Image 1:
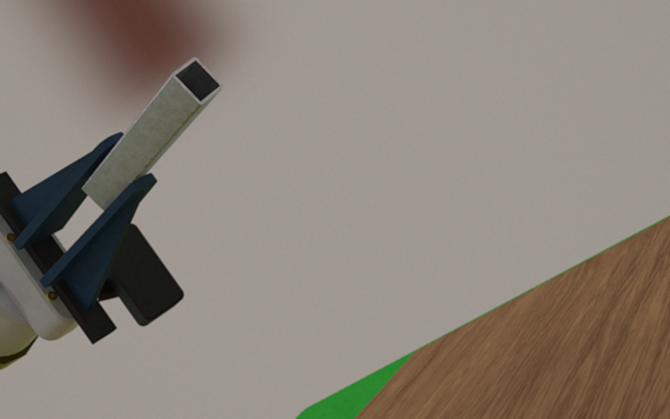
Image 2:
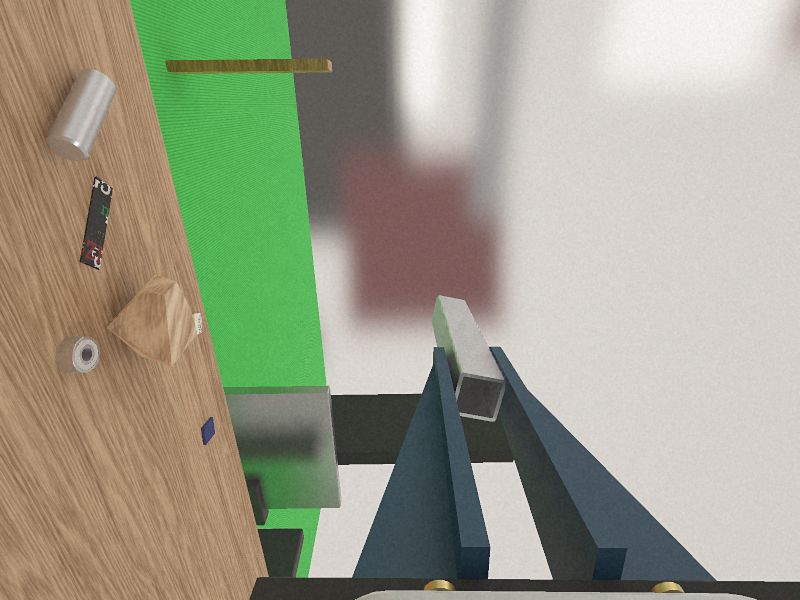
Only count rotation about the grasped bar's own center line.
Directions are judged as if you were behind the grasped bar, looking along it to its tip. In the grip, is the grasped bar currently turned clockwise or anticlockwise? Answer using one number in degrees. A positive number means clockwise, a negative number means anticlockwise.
12
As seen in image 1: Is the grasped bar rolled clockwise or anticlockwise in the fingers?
Anticlockwise
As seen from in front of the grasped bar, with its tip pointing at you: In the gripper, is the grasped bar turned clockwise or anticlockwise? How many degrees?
12° anticlockwise
